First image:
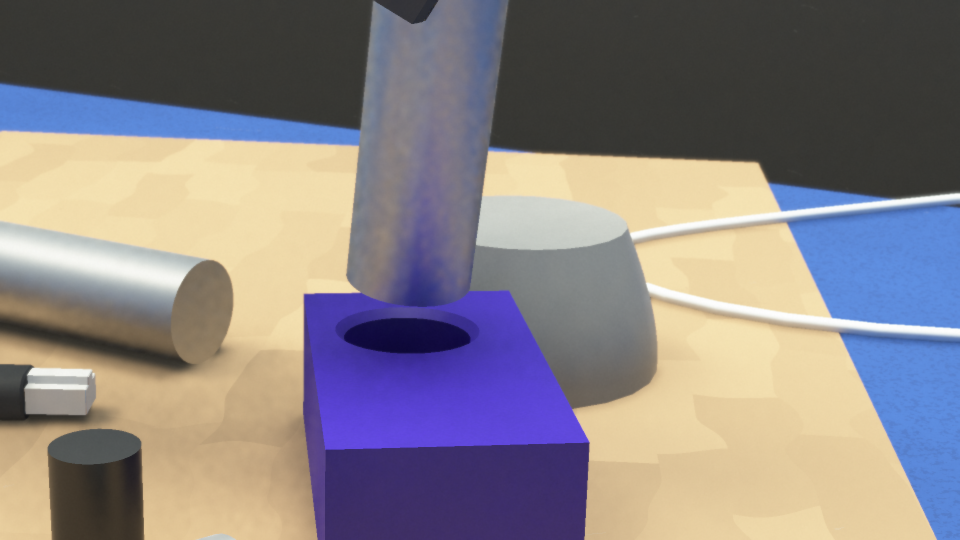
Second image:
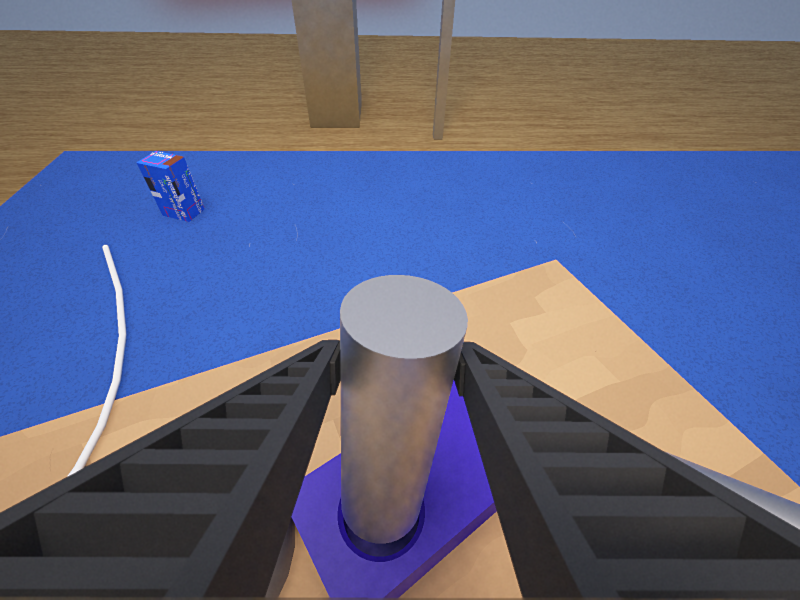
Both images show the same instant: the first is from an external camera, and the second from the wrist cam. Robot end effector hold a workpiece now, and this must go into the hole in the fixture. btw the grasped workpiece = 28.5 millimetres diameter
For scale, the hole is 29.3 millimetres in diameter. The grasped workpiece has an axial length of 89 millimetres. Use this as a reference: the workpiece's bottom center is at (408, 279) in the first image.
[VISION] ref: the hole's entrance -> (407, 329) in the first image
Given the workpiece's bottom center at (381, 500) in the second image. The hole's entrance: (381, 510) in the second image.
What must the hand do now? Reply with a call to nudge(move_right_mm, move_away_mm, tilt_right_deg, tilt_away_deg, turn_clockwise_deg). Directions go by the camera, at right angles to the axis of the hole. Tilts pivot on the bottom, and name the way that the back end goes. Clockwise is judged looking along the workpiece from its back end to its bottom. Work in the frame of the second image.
nudge(-0.2, 0.0, -5, -8, 0)
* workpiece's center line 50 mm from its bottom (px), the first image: (432, 70)
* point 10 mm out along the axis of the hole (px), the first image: (408, 288)
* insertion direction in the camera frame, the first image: [-0.03, 0.96, 0.29]
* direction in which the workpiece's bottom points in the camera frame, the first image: [-0.12, 0.91, 0.41]
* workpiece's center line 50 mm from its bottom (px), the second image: (391, 415)
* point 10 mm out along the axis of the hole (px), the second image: (380, 502)
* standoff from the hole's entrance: 12.2 mm
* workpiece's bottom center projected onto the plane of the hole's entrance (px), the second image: (381, 510)
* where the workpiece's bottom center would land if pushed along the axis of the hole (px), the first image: (407, 329)
